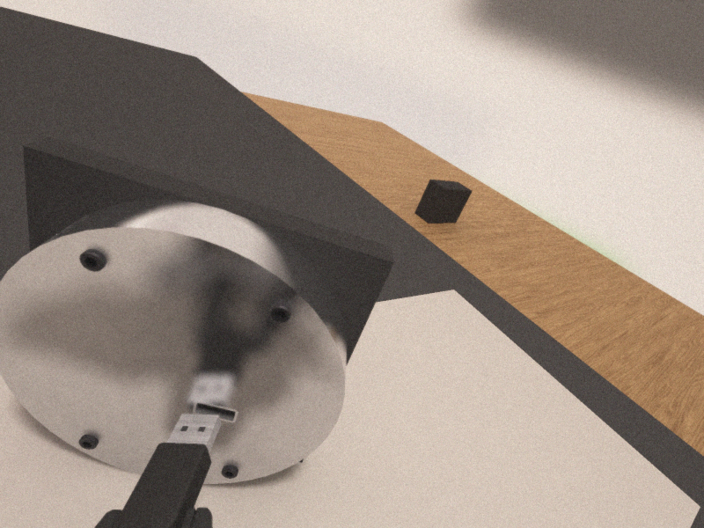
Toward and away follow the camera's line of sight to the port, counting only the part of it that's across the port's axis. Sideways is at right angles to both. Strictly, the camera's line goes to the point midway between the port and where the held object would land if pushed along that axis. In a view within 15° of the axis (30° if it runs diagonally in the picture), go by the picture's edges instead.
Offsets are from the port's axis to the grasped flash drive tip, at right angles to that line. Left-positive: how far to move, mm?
-3 mm

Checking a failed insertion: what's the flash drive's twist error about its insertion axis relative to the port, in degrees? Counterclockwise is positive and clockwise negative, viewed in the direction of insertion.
20°

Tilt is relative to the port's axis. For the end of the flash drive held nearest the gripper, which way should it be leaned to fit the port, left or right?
right

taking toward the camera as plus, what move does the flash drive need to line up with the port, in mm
+2 mm
